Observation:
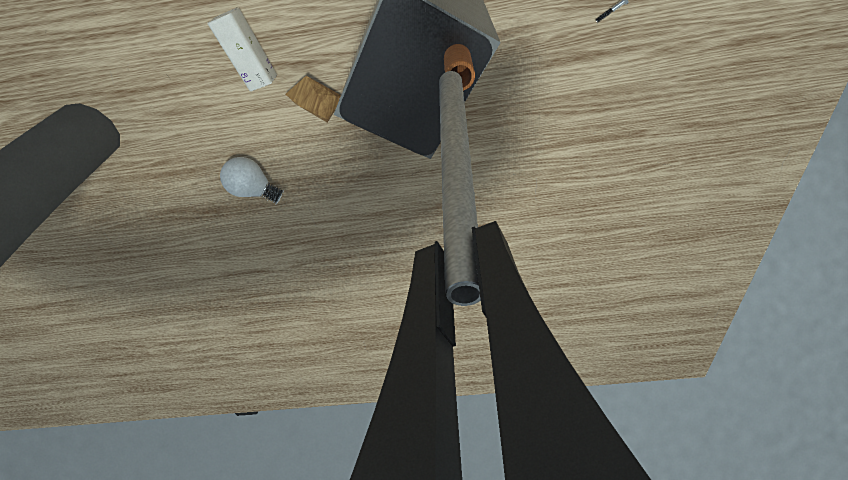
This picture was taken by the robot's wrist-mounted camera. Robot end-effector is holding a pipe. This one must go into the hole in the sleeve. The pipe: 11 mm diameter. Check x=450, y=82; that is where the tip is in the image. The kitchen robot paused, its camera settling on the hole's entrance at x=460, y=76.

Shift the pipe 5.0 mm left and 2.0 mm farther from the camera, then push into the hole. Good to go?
No. That move goes the wrong way. Swing the pipe's back end 4 deg closer to the camera, pivoting on its tip. Move the pipe 5.0 mm right and 2.0 mm farther from the camera. Then push it straight in.

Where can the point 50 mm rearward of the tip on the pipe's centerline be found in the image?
x=454, y=140

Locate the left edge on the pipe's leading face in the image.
x=439, y=84

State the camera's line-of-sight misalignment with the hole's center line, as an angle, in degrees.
21 deg

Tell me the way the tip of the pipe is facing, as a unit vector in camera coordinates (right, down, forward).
[0.01, -0.71, 0.70]

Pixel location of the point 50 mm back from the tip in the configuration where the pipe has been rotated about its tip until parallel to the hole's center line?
x=455, y=131

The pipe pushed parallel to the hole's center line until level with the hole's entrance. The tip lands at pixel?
x=449, y=74
